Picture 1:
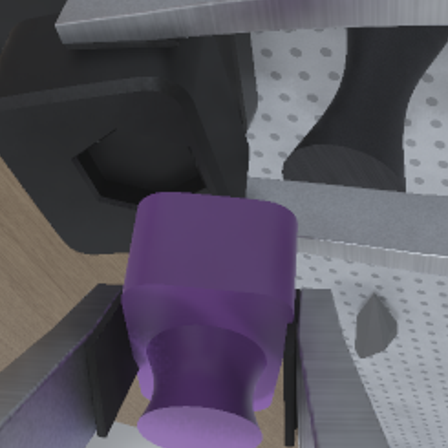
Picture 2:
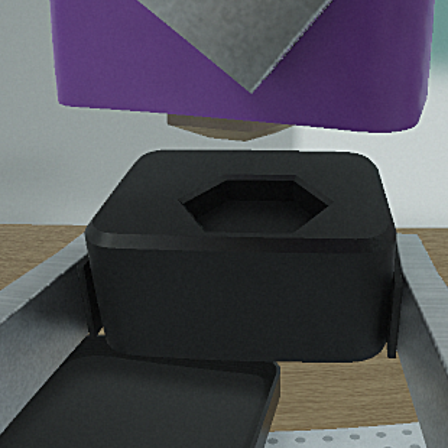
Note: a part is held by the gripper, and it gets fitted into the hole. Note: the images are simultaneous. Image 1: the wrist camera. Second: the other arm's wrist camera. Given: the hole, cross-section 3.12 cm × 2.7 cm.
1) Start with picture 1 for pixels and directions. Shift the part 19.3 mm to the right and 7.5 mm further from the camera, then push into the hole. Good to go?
Not yet. That move goes the wrong way. Roll the part 16 degrees anticlockwise, as seen from its back end. Shift the part 19.3 mm to the left and 7.5 mm further from the camera. Then slide it straight in.
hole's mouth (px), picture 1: [140, 175]
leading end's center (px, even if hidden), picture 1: [217, 252]
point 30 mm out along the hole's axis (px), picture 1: [119, 289]
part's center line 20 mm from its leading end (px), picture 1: [208, 340]
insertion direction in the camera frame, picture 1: [0.02, -0.86, 0.51]
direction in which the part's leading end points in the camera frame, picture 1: [0.02, -0.86, 0.51]
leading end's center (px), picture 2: [239, 130]
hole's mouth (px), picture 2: [254, 200]
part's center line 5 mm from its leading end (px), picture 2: [239, 100]
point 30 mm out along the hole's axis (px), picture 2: [253, 59]
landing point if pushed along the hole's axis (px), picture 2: [243, 248]
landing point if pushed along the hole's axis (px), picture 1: [226, 169]
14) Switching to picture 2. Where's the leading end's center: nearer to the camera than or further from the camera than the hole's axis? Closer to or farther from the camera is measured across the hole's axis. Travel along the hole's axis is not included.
nearer
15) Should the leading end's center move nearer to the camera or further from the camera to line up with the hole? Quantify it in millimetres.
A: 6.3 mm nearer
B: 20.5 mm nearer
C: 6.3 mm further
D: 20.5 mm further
D
